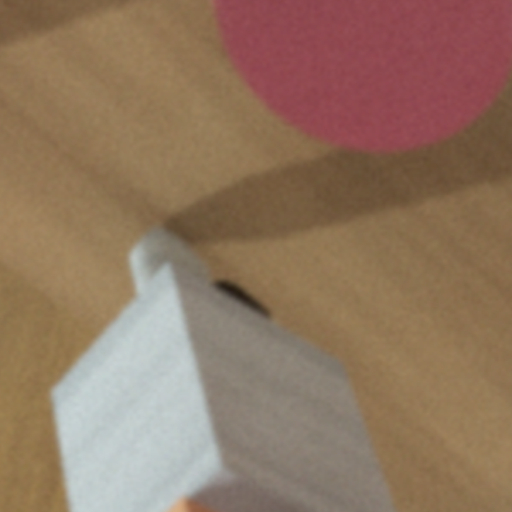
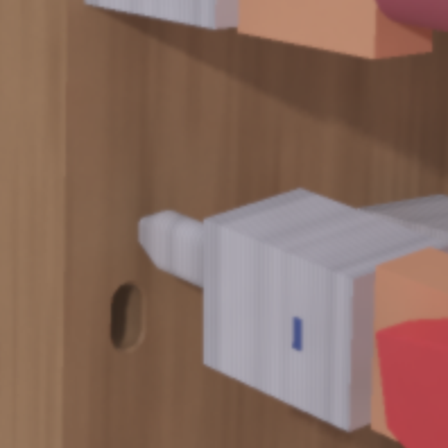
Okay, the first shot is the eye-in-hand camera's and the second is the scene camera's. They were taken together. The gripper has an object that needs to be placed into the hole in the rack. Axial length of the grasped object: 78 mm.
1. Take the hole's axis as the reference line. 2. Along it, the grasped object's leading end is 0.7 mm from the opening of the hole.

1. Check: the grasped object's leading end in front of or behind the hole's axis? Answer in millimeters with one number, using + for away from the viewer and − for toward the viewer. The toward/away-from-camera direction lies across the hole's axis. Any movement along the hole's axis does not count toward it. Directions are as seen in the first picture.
-8

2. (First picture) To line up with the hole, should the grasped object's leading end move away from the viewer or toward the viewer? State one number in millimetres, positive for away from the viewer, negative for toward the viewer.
8

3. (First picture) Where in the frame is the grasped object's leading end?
[163, 240]

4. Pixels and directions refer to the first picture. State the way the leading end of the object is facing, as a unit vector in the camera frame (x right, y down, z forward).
[-0.15, -0.62, 0.77]

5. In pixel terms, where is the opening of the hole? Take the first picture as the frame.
[235, 316]

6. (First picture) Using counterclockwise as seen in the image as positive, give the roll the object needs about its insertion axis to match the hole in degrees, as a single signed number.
-6

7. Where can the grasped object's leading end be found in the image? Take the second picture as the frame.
[144, 230]

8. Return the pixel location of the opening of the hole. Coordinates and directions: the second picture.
[128, 317]

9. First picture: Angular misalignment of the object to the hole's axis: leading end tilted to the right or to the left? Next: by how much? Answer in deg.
Left, 5 degrees

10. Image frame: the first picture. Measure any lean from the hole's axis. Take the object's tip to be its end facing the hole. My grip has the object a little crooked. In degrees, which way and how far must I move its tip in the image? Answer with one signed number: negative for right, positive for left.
-5°

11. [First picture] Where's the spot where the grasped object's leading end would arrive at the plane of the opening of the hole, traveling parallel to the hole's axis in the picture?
[162, 235]

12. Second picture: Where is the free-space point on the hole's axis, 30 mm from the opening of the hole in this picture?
[330, 389]

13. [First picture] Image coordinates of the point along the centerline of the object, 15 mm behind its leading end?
[196, 369]

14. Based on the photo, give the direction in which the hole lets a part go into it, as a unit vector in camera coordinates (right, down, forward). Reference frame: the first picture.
[-0.06, -0.60, 0.80]

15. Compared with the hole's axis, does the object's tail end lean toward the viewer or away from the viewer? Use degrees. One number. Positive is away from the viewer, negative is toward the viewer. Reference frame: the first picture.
3

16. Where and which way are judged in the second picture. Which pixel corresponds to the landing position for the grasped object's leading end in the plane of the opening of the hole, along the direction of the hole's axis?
[140, 229]

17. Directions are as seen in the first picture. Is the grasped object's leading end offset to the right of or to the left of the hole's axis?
Left

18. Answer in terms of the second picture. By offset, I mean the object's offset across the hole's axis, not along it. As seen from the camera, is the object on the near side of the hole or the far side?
near

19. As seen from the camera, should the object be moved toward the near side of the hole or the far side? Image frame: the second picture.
far
